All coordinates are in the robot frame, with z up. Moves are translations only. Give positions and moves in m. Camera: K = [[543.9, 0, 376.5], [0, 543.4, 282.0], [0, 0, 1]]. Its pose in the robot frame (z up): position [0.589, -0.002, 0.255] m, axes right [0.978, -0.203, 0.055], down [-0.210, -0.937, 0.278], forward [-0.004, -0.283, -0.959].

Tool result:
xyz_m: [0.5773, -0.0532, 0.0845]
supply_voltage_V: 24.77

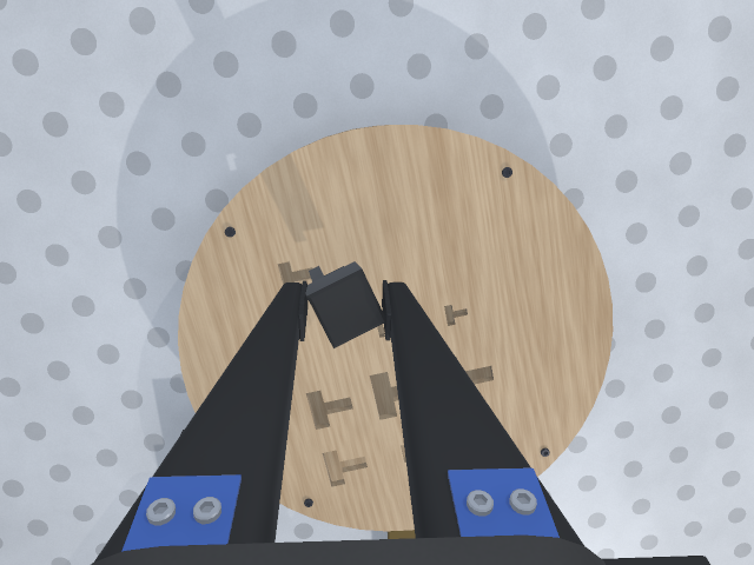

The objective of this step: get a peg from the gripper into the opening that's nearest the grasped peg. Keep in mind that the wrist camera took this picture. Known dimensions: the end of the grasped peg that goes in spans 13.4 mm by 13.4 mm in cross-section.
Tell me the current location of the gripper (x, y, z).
[0.5773, -0.0532, 0.0845]
